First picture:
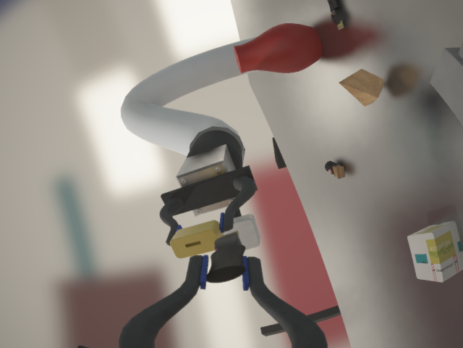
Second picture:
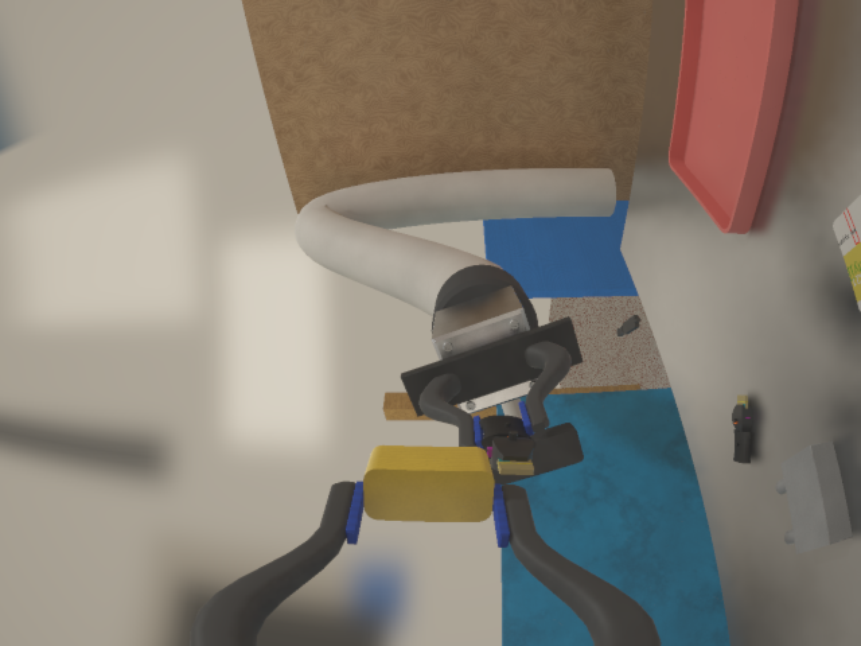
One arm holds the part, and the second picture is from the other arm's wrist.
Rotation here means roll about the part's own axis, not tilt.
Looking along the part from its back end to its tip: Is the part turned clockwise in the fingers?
no
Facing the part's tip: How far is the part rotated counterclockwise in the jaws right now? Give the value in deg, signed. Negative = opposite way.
-24
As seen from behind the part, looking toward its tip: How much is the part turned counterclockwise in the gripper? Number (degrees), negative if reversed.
24
